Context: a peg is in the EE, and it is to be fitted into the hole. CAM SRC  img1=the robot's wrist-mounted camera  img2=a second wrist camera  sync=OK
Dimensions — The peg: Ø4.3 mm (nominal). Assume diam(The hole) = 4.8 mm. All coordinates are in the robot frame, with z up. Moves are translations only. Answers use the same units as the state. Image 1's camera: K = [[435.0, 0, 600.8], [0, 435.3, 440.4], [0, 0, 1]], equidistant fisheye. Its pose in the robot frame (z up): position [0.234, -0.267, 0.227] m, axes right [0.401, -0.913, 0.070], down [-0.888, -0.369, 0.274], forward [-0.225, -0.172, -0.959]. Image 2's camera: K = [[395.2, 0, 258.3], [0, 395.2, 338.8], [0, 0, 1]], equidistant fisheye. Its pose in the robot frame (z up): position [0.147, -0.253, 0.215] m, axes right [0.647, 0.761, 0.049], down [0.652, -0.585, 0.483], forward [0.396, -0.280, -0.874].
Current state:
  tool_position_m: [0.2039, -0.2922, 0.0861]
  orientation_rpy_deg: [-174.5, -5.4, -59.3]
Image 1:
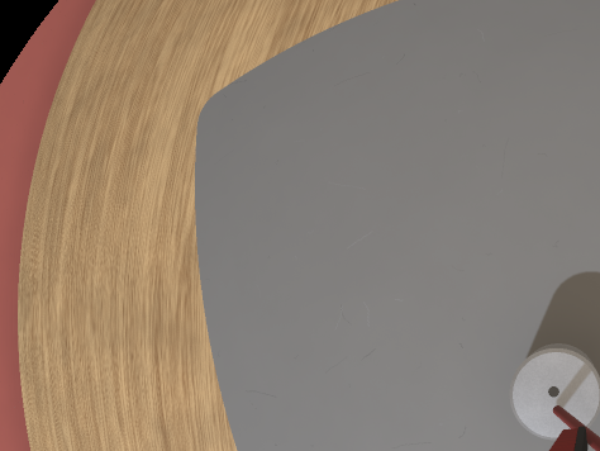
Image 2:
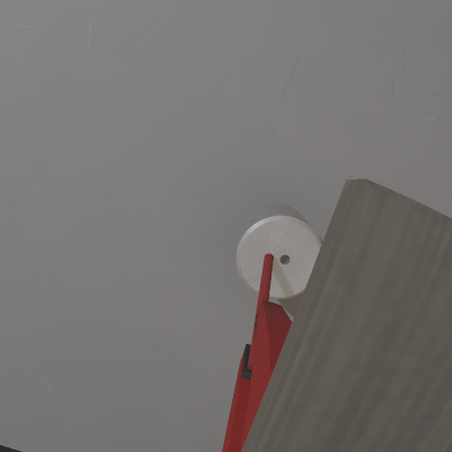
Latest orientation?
[-174.5, -5.4, -59.3]
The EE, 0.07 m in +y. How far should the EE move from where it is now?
[0.0000, 0.0700, 0.0000]
